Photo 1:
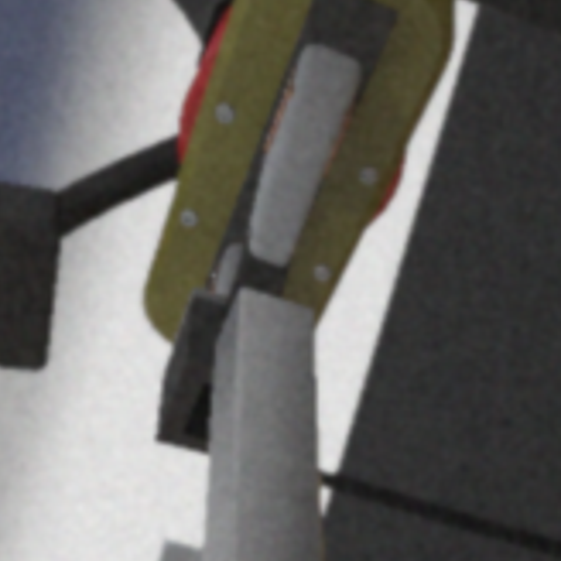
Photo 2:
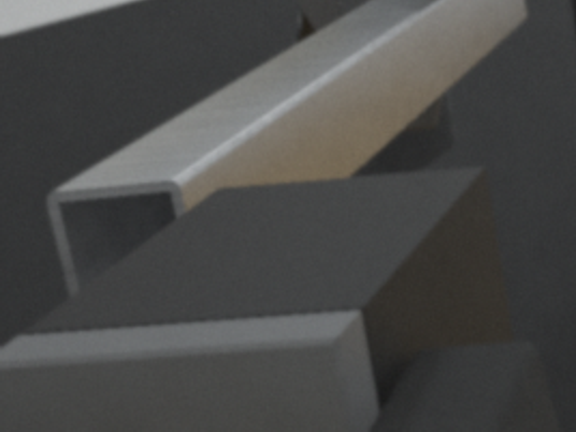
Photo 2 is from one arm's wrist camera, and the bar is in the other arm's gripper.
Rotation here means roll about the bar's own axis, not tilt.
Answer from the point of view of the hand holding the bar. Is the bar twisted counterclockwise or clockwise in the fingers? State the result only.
Clockwise
